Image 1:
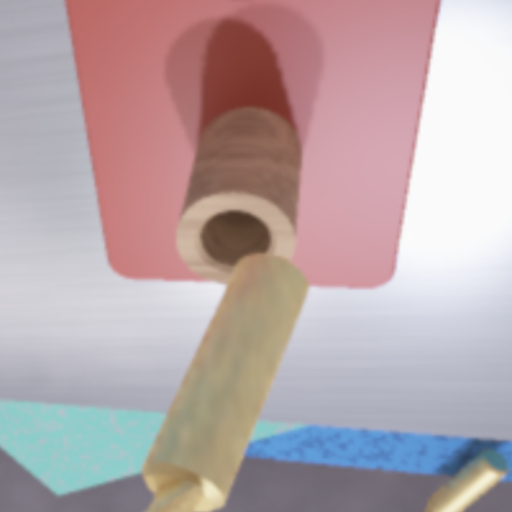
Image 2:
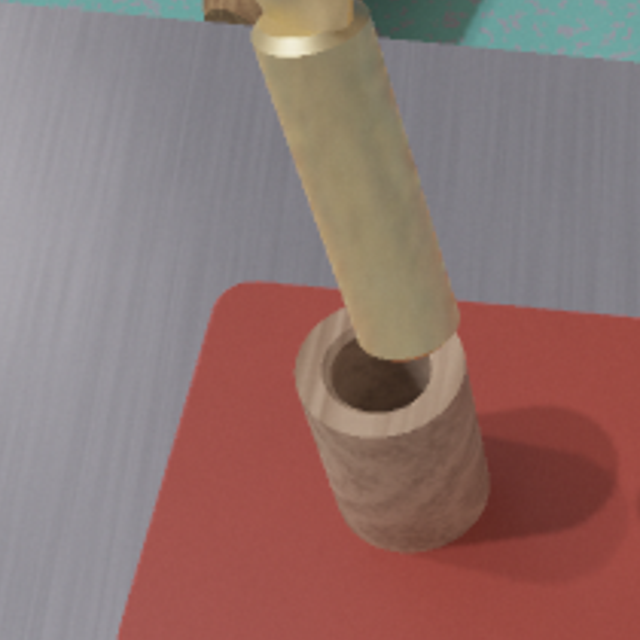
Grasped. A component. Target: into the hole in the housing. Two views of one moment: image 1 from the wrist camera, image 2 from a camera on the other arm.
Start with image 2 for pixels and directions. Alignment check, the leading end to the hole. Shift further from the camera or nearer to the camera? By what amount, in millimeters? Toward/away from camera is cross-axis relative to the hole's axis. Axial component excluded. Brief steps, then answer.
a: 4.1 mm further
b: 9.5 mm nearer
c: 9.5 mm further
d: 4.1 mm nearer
Image 2: leading end at [411, 334], hole at [380, 366]
Image 1: leading end at [274, 275], hole at [234, 242]
Let g be the gap along the axis, d the offset away from image 2's camera, and s the offset to the right in image 2
s ≈ 4.1 mm
In image 2 it looks 2.4 mm out along the axis: 0.61 g + 0.8 d - 0.01 s = 2.4
In image 1 it looks 6.1 mm across the axis (right is positive): -0.86 d - 0.51 s = 6.1
Solving: g = 16.5 mm, d = -9.5 mm
Answer: c
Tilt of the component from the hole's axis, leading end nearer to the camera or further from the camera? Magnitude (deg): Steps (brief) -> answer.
Leading end at [411, 334]
30 mm back along its center line: [324, 69]
If it were straight, that would be at [360, 125]
The difference has a component of 73.8 px further from the camera
At about 8.39 px/mm, that's 73.8 / 8.39 = 8.8 mm
Its rear end leans asin(8.8 / 30) = 17° that way, so its leading end points nearer to the camera
Answer: nearer, 17 deg
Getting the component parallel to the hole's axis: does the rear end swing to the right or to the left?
right
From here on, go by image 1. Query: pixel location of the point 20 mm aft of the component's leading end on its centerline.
[224, 390]
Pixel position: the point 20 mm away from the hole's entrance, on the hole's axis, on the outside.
[220, 327]
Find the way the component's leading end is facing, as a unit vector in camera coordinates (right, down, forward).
[0.41, -0.79, 0.46]
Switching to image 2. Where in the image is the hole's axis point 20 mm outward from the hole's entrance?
[348, 251]
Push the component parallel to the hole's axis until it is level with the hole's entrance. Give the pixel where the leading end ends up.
[433, 425]
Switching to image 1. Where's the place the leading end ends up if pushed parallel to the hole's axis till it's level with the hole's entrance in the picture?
[281, 205]
